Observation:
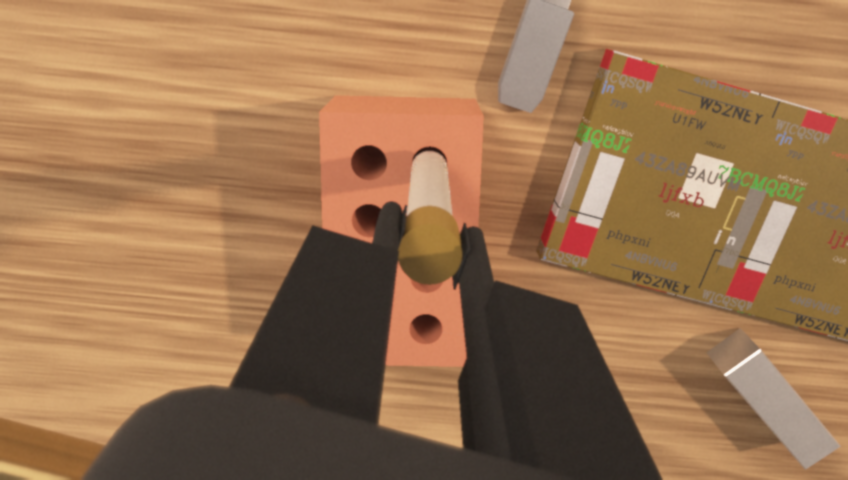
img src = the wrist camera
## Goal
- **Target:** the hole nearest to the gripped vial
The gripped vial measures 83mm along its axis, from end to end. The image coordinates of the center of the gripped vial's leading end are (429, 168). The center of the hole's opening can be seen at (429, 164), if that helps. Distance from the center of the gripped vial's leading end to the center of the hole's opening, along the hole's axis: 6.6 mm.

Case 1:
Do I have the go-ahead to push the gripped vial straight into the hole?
Yes. It's lined up and straight, so push it straight in.
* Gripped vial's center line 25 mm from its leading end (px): (429, 187)
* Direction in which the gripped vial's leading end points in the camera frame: [0.00, -0.32, 0.95]
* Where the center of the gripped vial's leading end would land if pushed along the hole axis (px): (429, 163)
